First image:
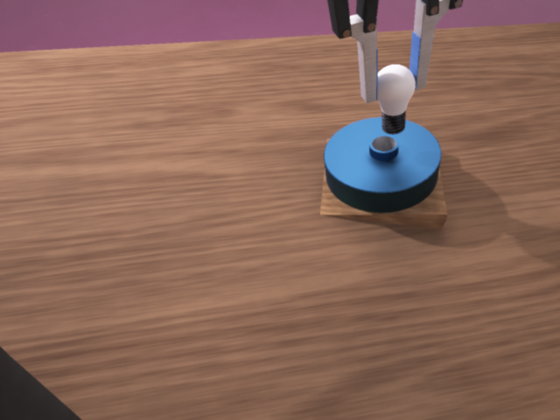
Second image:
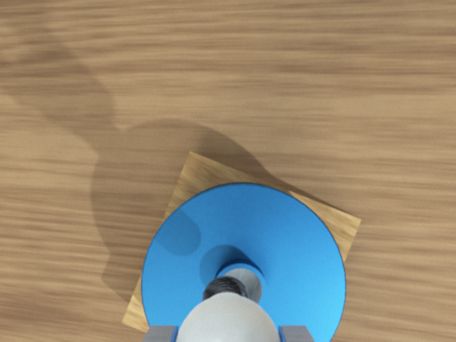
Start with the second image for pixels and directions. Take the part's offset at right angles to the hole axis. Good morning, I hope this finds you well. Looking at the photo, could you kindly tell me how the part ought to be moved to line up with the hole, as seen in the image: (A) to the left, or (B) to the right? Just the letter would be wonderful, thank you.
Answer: B

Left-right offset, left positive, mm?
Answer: 6 mm

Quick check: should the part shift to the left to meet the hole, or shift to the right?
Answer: It should shift to the right.

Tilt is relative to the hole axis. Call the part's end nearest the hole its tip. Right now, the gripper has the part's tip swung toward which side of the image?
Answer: Left

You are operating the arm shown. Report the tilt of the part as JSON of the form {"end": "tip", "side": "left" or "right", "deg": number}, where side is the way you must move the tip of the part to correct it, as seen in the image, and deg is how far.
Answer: {"end": "tip", "side": "right", "deg": 2}

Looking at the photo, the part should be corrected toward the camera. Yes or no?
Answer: No

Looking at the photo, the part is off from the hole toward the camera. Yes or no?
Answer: Yes

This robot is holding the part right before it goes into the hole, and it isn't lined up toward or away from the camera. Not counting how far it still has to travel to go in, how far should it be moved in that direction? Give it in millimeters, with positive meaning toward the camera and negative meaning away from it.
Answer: -3 mm
